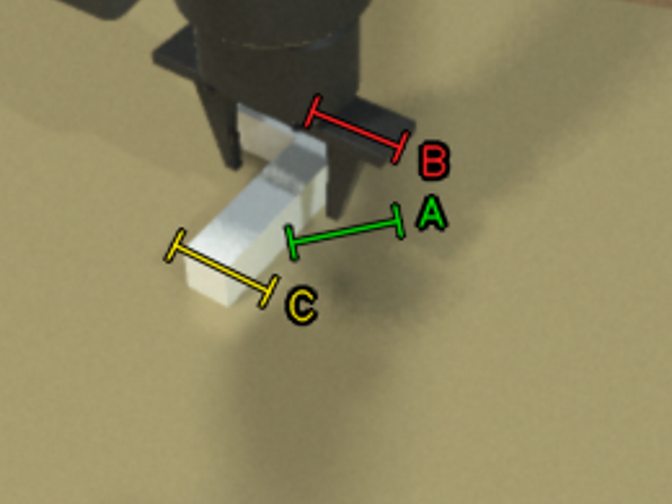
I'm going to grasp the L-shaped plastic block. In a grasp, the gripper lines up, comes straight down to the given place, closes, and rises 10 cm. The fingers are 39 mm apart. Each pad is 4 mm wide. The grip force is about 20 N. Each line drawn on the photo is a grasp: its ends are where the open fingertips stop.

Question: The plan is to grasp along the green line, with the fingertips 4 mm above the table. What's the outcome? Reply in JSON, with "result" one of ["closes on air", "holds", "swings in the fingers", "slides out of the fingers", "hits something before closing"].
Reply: {"result": "hits something before closing"}
